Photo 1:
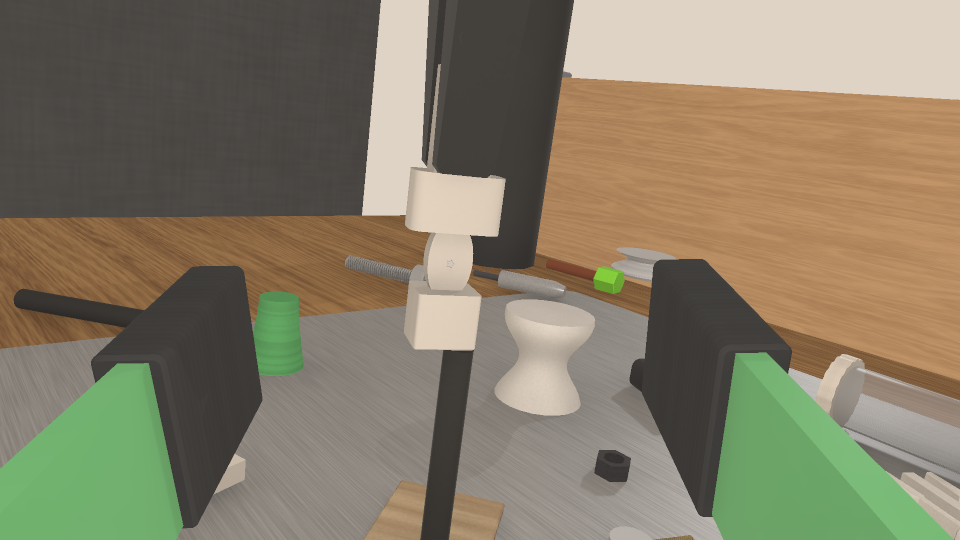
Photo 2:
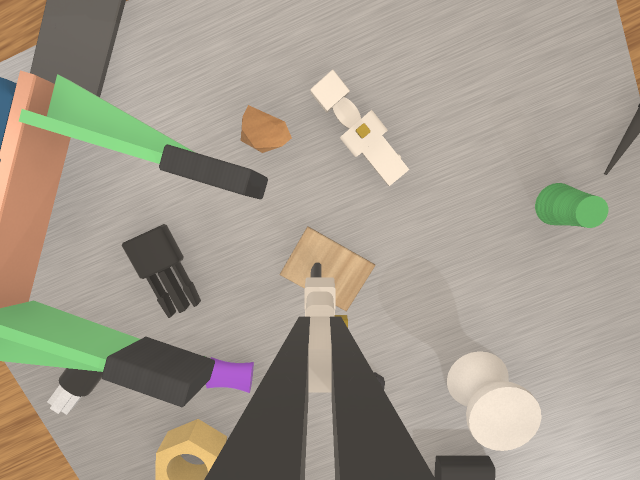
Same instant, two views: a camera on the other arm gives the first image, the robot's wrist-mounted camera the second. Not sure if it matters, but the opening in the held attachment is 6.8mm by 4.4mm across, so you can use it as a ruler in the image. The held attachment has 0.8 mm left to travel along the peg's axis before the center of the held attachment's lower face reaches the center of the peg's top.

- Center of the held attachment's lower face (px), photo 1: [438, 341]
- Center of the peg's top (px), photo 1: [458, 348]
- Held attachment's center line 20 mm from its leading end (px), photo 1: [449, 247]
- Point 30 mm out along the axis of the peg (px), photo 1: [476, 205]
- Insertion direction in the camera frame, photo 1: [-0.13, 0.97, 0.22]
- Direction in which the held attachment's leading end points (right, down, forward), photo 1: [-0.13, 0.97, 0.22]
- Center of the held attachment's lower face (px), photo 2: [320, 293]
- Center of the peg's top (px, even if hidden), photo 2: [315, 303]
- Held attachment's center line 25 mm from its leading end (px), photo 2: [320, 320]
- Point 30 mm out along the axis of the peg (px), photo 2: [313, 338]
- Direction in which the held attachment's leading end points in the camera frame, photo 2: [0.00, -0.21, 0.98]
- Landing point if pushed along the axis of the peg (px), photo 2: [320, 293]
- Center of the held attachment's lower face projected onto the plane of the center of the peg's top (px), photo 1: [438, 345]

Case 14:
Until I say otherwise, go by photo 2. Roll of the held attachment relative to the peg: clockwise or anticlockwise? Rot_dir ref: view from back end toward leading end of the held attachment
Anticlockwise

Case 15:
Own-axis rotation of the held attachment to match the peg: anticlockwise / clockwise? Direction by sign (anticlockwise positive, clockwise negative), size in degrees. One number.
-30

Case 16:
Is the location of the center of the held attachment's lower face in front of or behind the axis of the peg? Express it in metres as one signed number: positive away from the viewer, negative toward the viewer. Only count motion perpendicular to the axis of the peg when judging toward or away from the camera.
-0.004

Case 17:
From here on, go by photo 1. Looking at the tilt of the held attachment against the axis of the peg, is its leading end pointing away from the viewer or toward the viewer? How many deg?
0°
